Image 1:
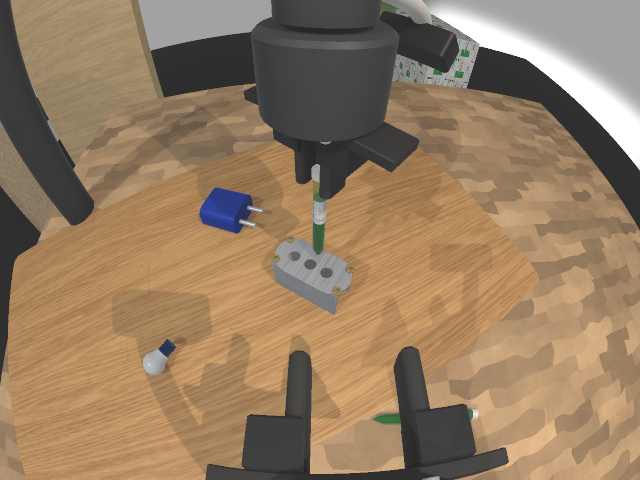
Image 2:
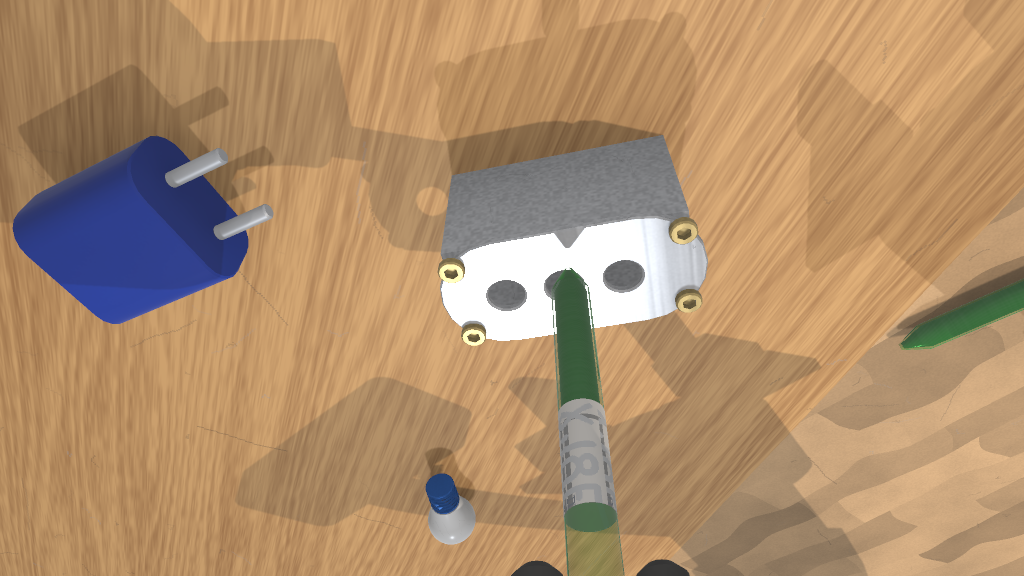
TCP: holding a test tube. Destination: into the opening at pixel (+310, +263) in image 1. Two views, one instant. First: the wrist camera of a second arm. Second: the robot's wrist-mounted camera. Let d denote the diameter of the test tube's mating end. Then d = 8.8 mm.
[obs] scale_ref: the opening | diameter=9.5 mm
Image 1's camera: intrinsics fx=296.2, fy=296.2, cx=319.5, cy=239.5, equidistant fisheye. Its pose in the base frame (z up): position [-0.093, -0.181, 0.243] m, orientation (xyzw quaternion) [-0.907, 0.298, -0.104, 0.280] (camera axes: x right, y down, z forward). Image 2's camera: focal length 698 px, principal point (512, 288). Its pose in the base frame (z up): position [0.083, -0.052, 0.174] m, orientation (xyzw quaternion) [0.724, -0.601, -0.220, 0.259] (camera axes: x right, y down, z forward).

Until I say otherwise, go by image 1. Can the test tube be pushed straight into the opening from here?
No. Move the test tube 6.2 mm left and 6.2 mm toward the camera. Then push it straight in.
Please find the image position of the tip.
(318, 253)
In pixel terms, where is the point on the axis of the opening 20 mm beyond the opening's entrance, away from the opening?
(310, 250)
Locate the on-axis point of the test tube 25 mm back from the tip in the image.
(318, 235)
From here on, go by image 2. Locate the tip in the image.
(568, 270)
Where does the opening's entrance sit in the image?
(564, 286)
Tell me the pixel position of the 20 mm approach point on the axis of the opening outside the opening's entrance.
(568, 342)
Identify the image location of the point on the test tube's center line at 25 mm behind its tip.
(575, 344)
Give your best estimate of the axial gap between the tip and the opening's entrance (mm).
4.8
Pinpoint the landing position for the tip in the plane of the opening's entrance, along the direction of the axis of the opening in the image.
(567, 258)
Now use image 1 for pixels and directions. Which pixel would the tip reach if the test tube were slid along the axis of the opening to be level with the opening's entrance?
(318, 257)
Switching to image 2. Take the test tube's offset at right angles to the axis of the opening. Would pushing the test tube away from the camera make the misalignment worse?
No
